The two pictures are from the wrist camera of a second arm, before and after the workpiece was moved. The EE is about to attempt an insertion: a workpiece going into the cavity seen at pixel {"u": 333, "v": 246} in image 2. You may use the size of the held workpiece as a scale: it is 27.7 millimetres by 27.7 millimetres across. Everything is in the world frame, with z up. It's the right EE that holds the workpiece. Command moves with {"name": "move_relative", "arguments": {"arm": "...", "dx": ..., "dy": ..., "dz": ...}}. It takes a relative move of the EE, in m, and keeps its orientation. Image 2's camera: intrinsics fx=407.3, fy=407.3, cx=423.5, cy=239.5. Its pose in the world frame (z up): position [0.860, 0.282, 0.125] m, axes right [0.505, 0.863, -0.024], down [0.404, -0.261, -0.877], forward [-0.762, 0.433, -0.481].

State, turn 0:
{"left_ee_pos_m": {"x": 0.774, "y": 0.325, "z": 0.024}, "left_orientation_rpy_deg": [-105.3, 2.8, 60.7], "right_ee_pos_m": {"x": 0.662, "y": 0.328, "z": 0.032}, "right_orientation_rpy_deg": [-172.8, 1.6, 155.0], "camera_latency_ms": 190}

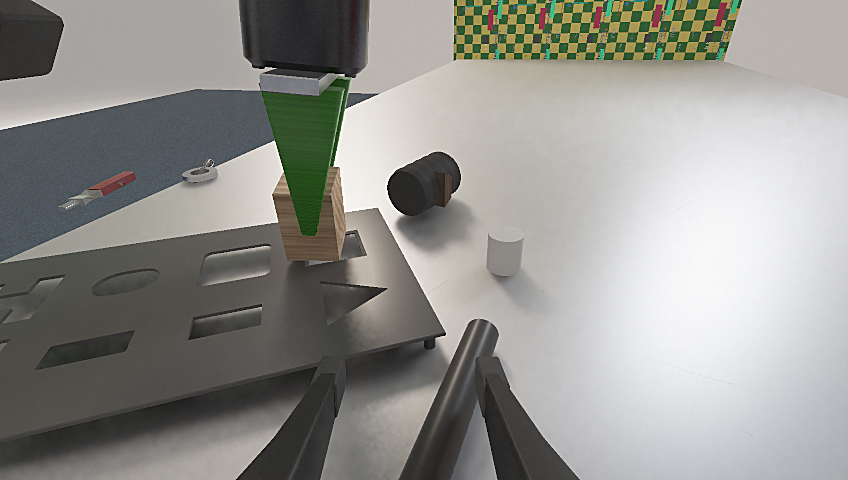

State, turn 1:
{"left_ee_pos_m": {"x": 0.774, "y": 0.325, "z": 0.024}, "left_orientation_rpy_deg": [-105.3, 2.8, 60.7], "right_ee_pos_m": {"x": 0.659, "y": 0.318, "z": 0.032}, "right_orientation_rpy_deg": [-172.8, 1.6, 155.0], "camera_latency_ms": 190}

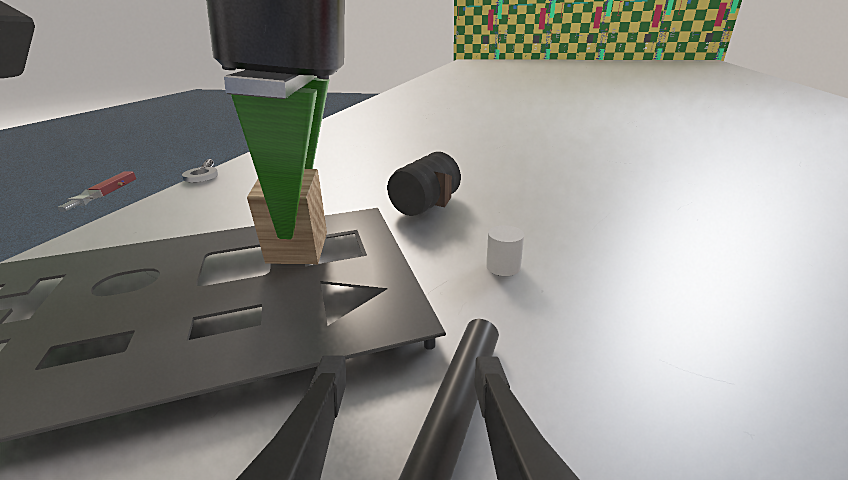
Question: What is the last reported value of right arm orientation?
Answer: [-172.8, 1.6, 155.0]

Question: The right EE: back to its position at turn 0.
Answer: {"name": "move_relative", "arguments": {"arm": "right", "dx": 0.003, "dy": 0.010, "dz": 0.000}}

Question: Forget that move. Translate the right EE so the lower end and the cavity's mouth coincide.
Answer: {"name": "move_relative", "arguments": {"arm": "right", "dx": 0.003, "dy": 0.019, "dz": -0.004}}

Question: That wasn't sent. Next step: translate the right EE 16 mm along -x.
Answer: {"name": "move_relative", "arguments": {"arm": "right", "dx": -0.016, "dy": 0.000, "dz": 0.000}}
